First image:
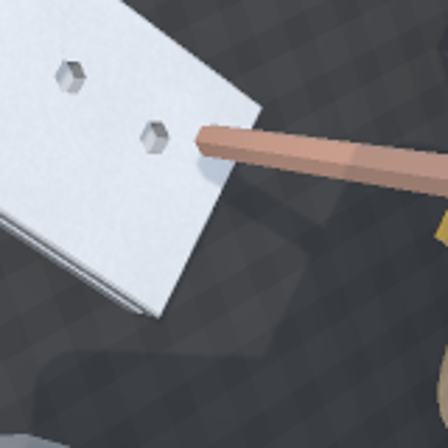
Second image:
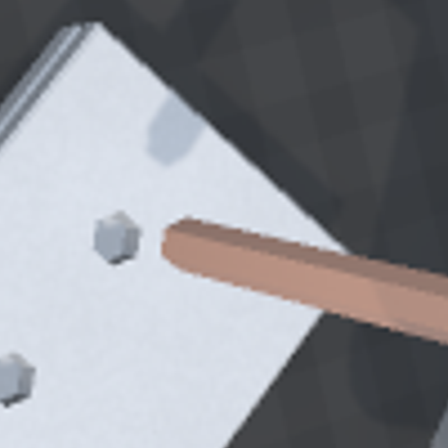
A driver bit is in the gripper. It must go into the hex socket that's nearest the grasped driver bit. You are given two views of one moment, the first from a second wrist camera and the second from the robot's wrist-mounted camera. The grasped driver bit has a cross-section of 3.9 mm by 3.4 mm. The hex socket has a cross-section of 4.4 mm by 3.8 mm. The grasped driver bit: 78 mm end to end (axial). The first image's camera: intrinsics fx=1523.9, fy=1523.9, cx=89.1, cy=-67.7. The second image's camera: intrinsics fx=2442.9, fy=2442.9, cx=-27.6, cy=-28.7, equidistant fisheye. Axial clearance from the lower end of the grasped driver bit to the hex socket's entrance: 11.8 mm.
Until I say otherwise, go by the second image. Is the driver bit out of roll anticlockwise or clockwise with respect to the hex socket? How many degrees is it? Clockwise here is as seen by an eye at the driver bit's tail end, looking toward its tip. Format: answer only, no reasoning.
anticlockwise, 4°
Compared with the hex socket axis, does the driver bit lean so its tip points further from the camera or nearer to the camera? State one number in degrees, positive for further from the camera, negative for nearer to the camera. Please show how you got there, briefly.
Tip at (181, 243)
30 mm back along its center line: (400, 298)
If it were straight, that would be at (385, 254)
The difference has a component of 18.7 px further from the camera
At about 14.0 px/mm, that's 18.7 / 14.0 = 1.3 mm
Its tail end leans asin(1.3 / 30) = 2° that way, so its tip points nearer to the camera
Answer: -2
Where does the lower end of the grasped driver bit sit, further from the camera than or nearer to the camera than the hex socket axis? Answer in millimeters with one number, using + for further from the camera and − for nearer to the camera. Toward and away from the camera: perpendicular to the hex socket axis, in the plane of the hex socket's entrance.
0.0
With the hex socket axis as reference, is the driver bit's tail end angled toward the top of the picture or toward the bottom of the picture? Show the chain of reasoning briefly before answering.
Tip at (181, 243)
30 mm back along its center line: (400, 298)
If it were straight, that would be at (385, 254)
The difference has a component of 43.2 px toward the bottom of the picture
At about 16.18 px/mm, that's 43.2 / 16.18 = 2.7 mm
Its tail end leans asin(2.7 / 30) = 5° that way, so its tip points toward the top of the picture
Answer: down
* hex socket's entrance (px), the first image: (154, 137)
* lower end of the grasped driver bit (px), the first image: (208, 140)
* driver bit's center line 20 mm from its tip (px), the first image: (302, 154)
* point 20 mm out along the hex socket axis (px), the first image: (250, 141)
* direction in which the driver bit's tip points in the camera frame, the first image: [-0.41, 0.05, 0.91]
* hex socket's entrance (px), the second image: (117, 238)
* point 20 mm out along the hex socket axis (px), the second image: (230, 244)
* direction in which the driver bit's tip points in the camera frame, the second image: [-0.38, -0.02, 0.93]
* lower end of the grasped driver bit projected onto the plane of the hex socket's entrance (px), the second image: (117, 239)
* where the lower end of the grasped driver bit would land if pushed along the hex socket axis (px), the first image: (154, 138)
